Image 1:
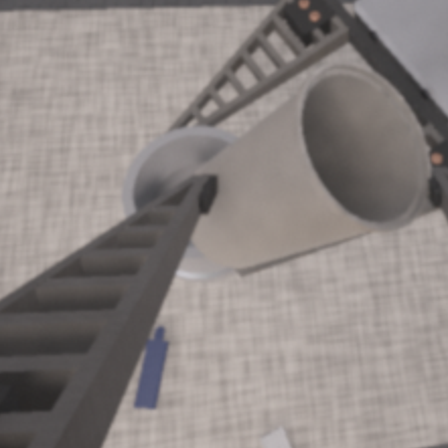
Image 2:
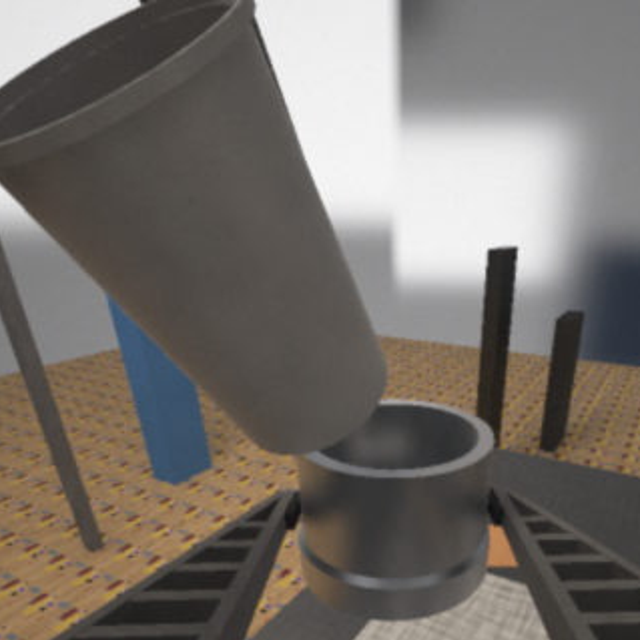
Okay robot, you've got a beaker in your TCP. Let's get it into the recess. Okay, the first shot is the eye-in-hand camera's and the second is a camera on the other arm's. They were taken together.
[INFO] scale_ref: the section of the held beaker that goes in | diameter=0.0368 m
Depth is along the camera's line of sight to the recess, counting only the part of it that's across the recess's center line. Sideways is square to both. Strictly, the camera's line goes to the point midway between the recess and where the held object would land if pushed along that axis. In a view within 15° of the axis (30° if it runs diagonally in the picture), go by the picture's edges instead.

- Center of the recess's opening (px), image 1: [195, 188]
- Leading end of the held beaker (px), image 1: [234, 211]
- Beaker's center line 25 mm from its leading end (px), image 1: [277, 190]
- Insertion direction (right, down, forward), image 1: [-0.12, 0.40, 0.91]
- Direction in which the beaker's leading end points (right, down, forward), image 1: [-0.64, 0.34, 0.69]
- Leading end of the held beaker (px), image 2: [313, 390]
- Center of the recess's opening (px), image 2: [394, 432]
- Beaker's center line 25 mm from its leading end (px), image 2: [257, 304]
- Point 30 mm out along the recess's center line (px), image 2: [394, 309]
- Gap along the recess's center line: 12 mm
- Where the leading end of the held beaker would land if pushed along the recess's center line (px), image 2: [317, 439]
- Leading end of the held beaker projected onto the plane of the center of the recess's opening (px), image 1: [237, 222]
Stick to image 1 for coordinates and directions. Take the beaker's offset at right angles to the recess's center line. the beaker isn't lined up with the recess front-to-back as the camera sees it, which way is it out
forward, toward the camera
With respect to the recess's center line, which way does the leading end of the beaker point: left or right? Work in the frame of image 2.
Right
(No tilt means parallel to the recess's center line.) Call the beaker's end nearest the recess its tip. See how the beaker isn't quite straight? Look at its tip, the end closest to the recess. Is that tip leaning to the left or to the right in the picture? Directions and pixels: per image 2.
Right
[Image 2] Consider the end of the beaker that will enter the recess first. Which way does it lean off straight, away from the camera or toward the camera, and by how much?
Away from the camera, 27°
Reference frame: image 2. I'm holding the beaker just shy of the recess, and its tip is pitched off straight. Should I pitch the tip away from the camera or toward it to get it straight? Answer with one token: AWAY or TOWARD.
TOWARD
